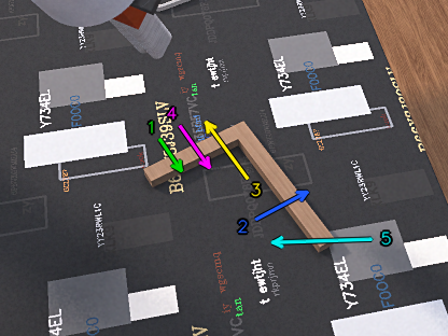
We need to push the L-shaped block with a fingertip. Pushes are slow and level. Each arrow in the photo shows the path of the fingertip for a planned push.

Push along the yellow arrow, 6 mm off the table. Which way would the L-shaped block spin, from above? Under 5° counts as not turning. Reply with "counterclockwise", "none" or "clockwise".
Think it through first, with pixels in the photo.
The push goes from [247, 178] to [206, 122].
In the photo, it goes mostly up.
The center of mass is at [245, 173].
The push's line passes through the center of mass.
Pushing up, through the center of mass, slides it with almost no turn.
Answer: none
